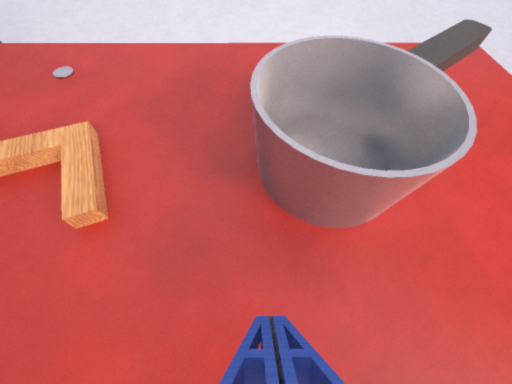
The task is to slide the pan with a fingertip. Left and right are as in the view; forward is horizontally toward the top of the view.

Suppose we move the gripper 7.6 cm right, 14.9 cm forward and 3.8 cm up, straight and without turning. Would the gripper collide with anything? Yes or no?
Yes
